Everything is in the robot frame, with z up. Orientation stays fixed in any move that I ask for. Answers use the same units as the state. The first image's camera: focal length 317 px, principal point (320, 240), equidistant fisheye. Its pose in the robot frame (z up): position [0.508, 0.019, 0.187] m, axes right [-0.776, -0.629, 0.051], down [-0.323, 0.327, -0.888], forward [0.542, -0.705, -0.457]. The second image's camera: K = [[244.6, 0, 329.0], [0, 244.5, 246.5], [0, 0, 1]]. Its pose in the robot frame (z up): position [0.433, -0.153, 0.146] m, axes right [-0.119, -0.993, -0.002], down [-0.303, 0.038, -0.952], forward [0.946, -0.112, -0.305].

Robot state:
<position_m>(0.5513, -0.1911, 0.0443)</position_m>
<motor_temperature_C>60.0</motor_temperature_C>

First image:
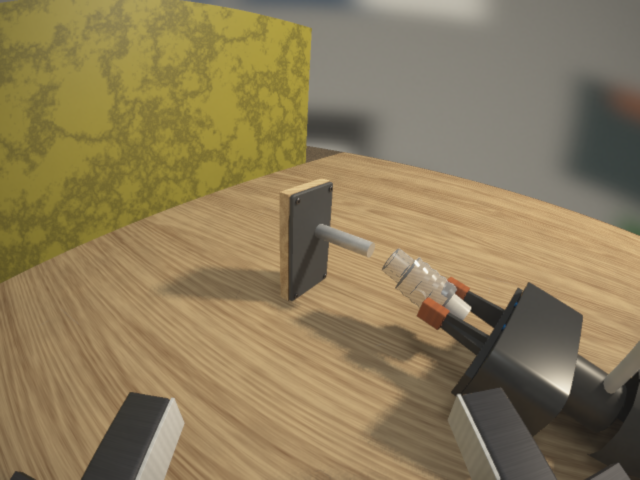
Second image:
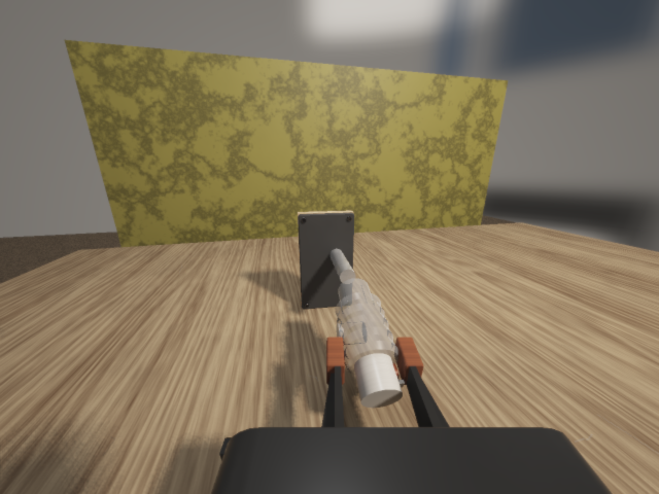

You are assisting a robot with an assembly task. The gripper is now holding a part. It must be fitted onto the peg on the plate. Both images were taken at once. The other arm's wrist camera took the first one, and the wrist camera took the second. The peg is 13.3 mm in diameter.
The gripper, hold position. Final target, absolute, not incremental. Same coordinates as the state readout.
(0.5513, -0.1911, 0.0443)
